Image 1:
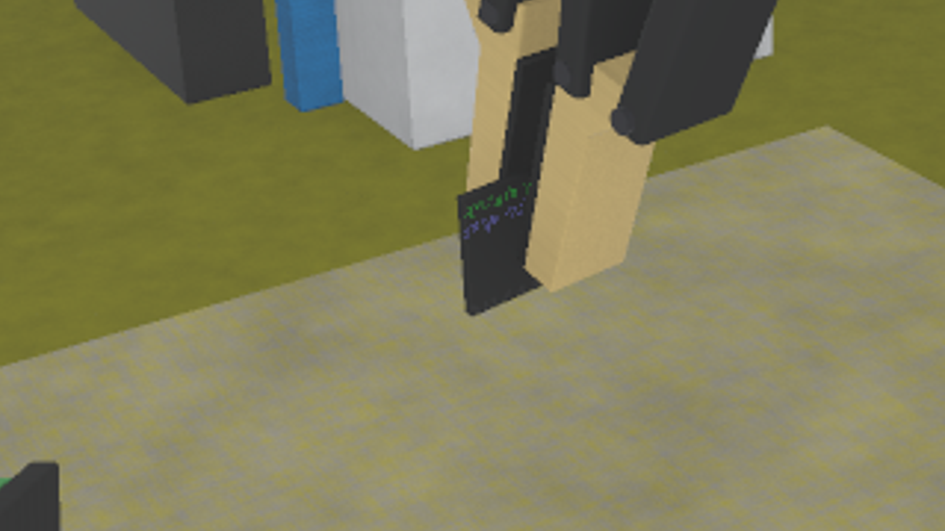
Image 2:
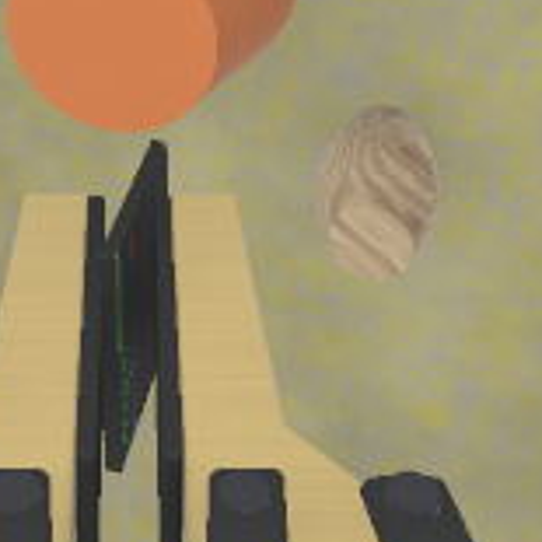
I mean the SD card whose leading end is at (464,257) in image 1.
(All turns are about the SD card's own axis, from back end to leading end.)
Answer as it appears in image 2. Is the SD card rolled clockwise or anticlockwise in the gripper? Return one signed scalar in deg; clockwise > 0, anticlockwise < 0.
15.9
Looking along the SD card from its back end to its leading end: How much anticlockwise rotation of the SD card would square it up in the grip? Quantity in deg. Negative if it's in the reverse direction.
15.9
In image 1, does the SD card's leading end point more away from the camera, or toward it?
Toward
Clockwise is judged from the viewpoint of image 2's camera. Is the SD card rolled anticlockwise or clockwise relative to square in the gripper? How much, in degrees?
Clockwise, 15.9 deg
